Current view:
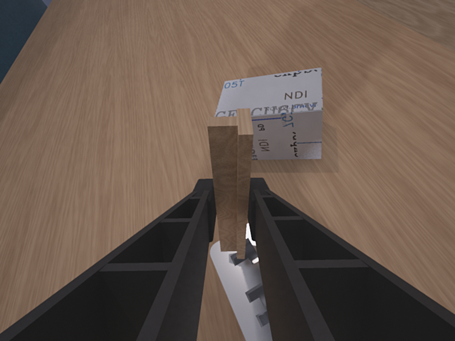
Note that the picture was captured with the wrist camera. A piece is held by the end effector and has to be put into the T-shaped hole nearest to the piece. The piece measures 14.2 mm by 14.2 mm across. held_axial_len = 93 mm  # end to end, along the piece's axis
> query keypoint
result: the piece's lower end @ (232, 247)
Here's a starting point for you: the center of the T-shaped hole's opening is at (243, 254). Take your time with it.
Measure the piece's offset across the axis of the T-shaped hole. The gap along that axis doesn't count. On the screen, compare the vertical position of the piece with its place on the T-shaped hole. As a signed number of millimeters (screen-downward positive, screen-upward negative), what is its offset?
-2.2 mm
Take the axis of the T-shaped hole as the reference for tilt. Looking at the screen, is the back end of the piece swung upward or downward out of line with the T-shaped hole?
upward
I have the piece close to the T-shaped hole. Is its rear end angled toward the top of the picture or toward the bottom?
Top
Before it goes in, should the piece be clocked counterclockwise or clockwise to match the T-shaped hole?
counterclockwise
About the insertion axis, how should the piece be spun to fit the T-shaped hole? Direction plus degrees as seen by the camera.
CCW 24°
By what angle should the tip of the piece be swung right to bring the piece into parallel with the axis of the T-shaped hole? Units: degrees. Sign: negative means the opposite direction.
+15
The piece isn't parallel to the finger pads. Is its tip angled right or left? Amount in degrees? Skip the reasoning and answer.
0°
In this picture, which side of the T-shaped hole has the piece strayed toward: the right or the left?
It has strayed toward the left.
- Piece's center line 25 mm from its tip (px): (231, 227)
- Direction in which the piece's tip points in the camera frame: [0.02, 0.68, 0.73]
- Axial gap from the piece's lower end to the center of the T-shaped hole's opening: 9.6 mm
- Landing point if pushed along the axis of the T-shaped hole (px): (236, 251)
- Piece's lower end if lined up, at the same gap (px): (239, 250)
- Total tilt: 18°
